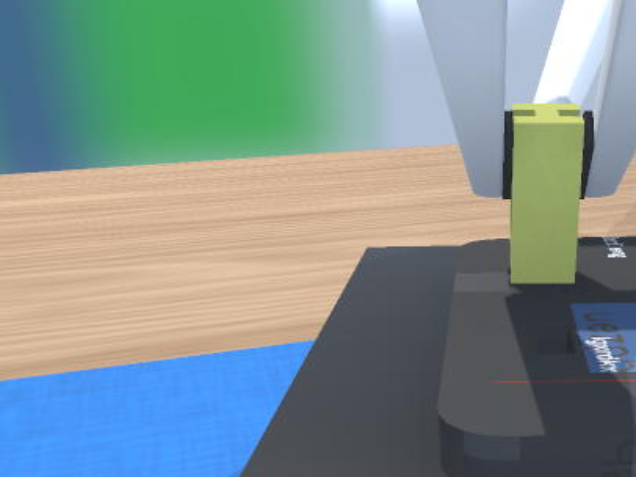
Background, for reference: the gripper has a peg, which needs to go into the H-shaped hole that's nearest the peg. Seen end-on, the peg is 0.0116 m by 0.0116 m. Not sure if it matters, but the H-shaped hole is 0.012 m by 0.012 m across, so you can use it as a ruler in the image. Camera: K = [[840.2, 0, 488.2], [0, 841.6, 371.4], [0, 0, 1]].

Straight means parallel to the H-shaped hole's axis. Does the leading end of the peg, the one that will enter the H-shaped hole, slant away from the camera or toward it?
away
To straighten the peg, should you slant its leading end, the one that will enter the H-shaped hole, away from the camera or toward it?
toward
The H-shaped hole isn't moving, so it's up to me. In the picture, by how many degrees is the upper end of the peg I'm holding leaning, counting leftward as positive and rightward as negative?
-2°
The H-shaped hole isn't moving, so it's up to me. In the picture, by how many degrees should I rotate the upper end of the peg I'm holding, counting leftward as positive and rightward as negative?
2°
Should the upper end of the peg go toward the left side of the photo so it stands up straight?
Yes
